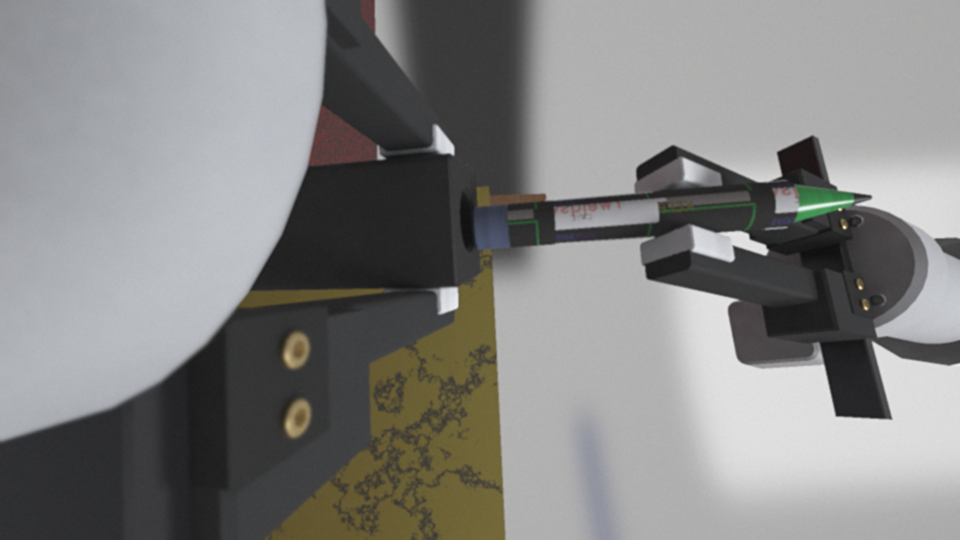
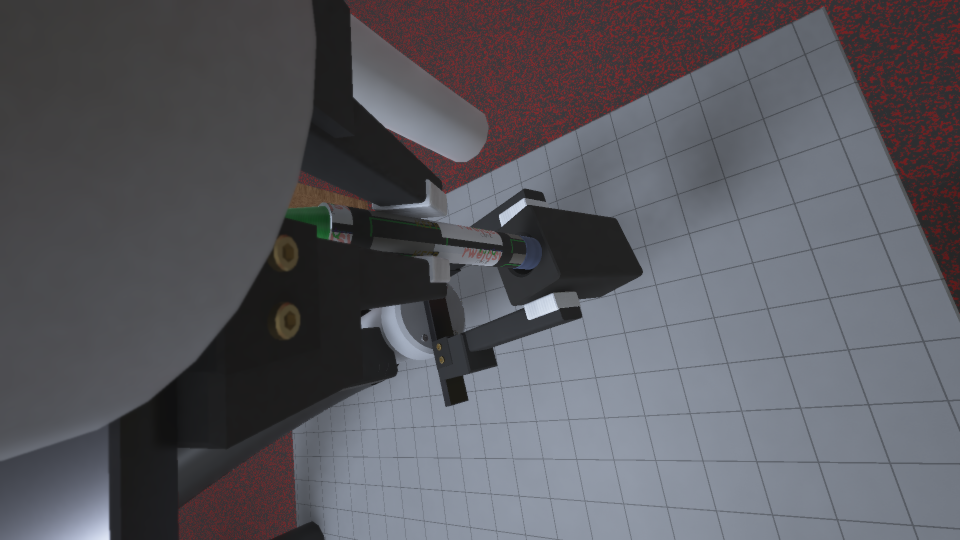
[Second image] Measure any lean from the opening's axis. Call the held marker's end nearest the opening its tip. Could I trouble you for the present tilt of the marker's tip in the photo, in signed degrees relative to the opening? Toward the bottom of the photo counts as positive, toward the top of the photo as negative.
+3°

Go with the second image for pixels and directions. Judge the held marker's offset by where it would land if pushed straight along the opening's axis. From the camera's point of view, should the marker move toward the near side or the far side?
Toward the far side.

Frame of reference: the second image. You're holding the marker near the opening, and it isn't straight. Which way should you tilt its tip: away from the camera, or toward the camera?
toward

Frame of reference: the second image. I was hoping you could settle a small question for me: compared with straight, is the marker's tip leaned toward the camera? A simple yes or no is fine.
No
